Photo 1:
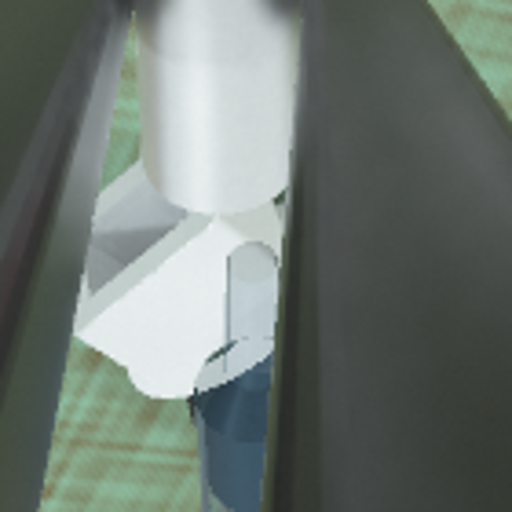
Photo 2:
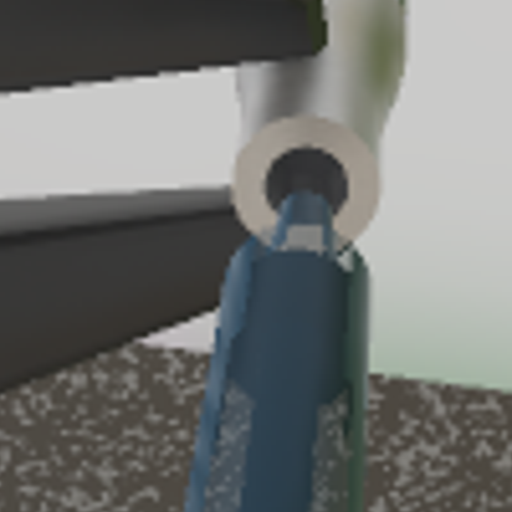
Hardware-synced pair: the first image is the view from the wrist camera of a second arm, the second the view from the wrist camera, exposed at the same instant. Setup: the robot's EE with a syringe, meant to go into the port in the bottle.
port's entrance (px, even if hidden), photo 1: [221, 151]
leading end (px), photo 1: [252, 262]
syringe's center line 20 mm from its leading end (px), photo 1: [258, 435]
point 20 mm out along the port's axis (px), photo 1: [225, 341]
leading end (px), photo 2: [305, 217]
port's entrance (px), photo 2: [306, 186]
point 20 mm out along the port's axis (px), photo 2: [296, 287]
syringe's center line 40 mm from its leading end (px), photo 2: [280, 455]
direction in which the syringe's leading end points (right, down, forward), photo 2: [-0.02, -0.34, 0.94]
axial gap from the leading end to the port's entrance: 12 mm
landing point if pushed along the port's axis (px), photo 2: [311, 159]
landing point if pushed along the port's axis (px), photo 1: [251, 143]
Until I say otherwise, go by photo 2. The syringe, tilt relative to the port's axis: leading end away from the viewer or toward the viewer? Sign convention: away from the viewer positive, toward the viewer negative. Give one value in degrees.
1
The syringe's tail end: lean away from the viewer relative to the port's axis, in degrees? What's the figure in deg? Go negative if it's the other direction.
-1
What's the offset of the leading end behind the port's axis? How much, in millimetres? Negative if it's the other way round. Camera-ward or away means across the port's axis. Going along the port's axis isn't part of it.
-2
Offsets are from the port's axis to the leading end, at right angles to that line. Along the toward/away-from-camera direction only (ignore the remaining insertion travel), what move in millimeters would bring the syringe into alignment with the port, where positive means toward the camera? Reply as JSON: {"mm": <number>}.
{"mm": -2}
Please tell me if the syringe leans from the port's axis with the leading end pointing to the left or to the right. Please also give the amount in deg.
0°
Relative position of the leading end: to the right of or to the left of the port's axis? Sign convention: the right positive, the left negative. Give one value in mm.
0
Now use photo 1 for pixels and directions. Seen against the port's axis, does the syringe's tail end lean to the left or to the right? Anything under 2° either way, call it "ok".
ok
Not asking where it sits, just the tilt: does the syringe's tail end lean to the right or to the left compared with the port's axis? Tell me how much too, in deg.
right, 1°
